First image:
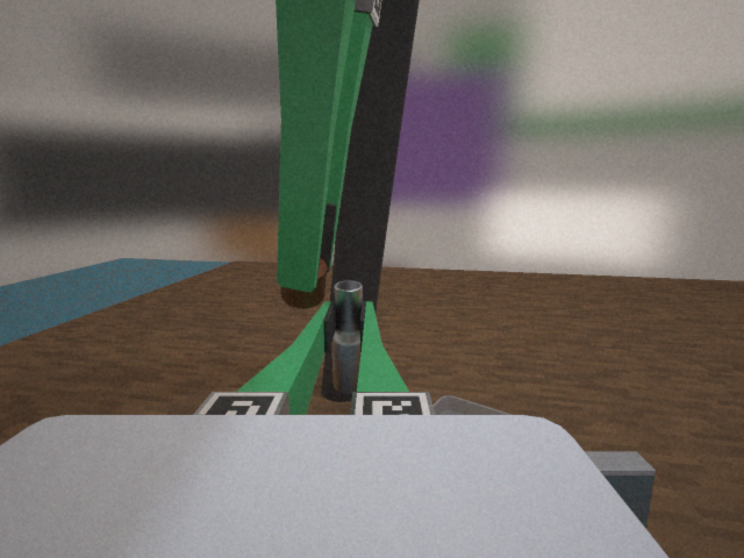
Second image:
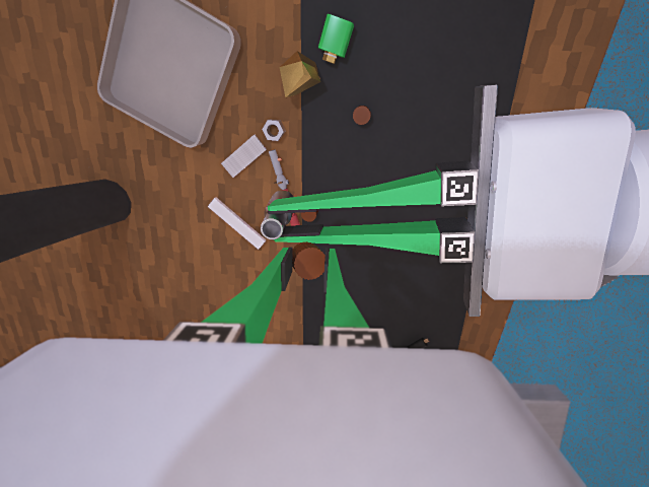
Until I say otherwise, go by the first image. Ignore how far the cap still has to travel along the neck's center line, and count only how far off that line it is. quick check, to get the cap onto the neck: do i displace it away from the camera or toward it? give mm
away from the camera, 13.7 mm
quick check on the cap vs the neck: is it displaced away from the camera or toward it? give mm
toward the camera, 13.7 mm
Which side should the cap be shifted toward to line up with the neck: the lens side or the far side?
the far side
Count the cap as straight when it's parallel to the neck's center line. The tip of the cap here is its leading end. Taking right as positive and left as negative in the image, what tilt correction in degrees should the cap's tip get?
6°
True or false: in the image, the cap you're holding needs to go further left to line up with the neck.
False
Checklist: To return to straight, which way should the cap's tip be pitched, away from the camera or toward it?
The tip should be pitched 17° toward the camera.
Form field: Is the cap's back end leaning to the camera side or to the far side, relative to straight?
The back end leans 17° to the camera side.
